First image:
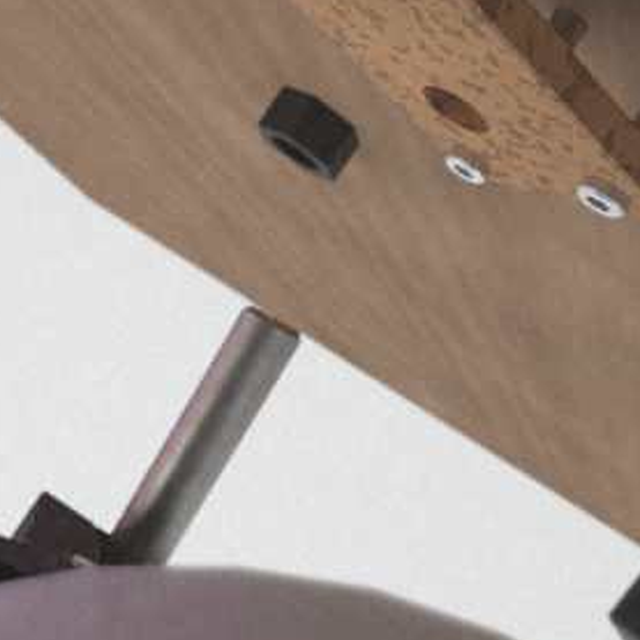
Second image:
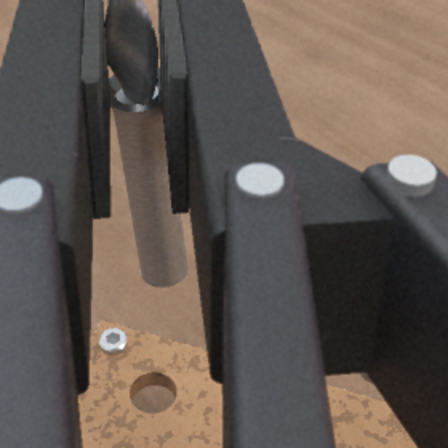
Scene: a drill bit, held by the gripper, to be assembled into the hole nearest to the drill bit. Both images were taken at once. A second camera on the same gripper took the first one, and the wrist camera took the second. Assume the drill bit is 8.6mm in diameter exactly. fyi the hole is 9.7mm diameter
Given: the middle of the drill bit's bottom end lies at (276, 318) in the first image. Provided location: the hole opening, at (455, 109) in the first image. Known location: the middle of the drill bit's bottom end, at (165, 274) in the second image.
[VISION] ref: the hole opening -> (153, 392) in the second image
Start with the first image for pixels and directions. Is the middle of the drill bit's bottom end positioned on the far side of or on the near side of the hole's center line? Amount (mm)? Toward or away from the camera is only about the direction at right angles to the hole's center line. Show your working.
The first image: leading end at (276, 318), hole at (455, 109)
The second image: leading end at (165, 274), hole at (153, 392)
Let g be the gap along the axis, d the offset away from the first image's camera, and s the offset to the right in the first image
s ≈ -3.3 mm
In the first image it looks 31.3 mm out along the axis: 0.96 g + 0.28 d = 31.3
In the second image it looks 19.9 mm out along the axis: 0.59 g + 0.79 d - 0.14 s = 19.9
Solving: g = 32.5 mm, d = 0.3 mm
Answer: Far side, 0.3 mm

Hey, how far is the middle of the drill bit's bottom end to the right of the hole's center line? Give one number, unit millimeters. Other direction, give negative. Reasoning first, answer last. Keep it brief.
Leading end at (276, 318), hole at (455, 109)
Gap along the axis ≈ 32.5 mm
Pushed straight in, it lands at (432, 95)
Its miss has a component of 27.2 px left
Scale that way ≈ 8.19 px/mm
Offset = 27.2 / 8.19 = 3.3 mm
Answer: -3.3

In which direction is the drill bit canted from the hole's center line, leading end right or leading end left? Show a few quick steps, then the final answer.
Leading end at (276, 318)
30 mm back along its center line: (156, 518)
If it were straight, that would be at (140, 512)
The difference has a component of 17.1 px right
At about 7.6 px/mm, that's 17.1 / 7.6 = 2.3 mm
Its rear end leans asin(2.3 / 30) = 4° that way, so its leading end points left
Answer: Left

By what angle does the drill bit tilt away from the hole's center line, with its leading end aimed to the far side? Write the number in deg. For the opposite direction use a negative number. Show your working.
If it were straight, the drill bit would be seen about 85° from end-on
It's seen about 91° from end-on
Its rear end leans 91 - 85 = 6° to the far side, so its leading end points to the near side
Answer: -6
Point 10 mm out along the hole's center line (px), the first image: (406, 180)
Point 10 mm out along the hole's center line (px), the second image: (151, 360)
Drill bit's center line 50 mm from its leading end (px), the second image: (127, 27)
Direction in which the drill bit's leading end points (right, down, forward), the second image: [0.10, 0.88, 0.47]
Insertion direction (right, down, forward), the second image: [0.00, 0.84, 0.54]
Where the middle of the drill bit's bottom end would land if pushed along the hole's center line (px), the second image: (169, 387)
